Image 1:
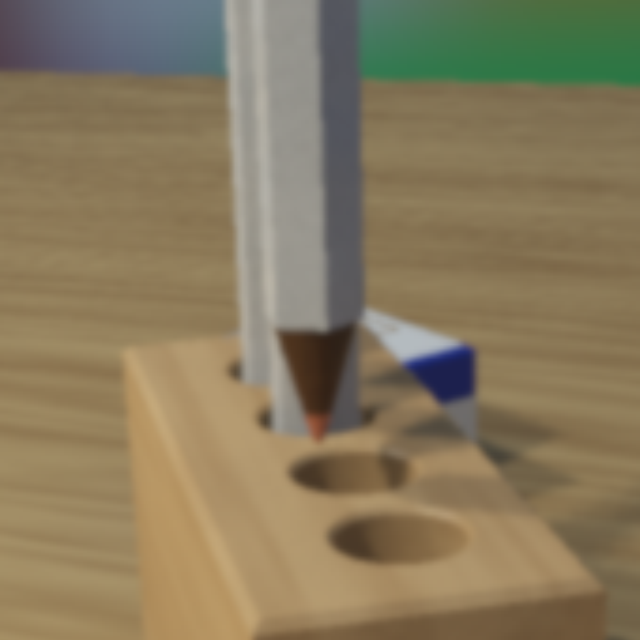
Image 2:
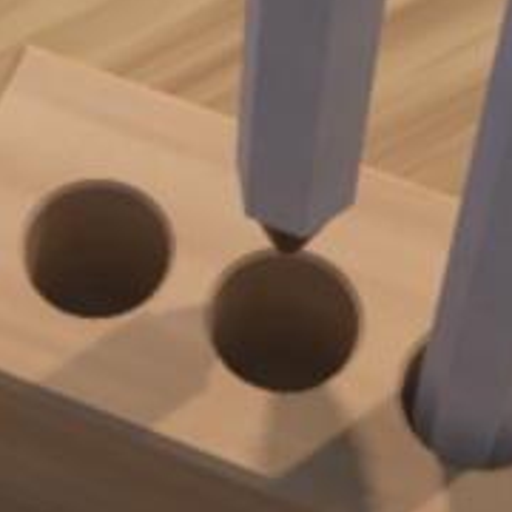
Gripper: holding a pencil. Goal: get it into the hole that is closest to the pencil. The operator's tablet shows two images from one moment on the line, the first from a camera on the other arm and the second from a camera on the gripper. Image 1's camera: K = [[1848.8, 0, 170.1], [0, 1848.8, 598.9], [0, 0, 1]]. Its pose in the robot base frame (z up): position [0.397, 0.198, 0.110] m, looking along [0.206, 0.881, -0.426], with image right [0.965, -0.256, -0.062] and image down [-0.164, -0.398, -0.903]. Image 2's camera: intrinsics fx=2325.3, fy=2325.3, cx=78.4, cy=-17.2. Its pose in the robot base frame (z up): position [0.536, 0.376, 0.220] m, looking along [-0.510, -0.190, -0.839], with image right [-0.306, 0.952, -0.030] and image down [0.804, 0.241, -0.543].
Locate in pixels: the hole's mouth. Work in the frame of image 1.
(354, 469)
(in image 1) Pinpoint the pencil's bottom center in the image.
(318, 441)
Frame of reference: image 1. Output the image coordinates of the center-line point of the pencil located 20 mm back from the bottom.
(312, 240)
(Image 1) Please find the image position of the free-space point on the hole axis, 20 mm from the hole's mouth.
(350, 274)
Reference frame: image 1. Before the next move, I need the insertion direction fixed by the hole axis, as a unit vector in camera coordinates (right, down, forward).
[0.06, 0.90, 0.43]
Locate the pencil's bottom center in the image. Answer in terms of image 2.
(286, 254)
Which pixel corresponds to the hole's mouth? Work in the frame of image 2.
(283, 320)
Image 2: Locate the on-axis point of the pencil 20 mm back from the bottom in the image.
(299, 137)
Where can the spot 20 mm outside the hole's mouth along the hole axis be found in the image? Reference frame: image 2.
(295, 209)
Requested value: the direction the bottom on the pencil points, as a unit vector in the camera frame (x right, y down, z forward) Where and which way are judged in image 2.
[0.03, 0.54, 0.84]
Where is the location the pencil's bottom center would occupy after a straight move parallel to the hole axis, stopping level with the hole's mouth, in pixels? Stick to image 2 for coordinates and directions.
(284, 275)
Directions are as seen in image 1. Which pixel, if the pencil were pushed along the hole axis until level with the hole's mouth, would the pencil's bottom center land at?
(319, 479)
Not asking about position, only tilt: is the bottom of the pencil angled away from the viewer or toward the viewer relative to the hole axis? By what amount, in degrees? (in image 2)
0.0 deg
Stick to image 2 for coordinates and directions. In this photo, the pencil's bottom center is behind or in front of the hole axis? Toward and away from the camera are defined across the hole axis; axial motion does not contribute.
Behind
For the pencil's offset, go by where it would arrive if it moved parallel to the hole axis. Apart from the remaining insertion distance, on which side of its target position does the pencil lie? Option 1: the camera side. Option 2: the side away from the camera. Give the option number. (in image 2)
2
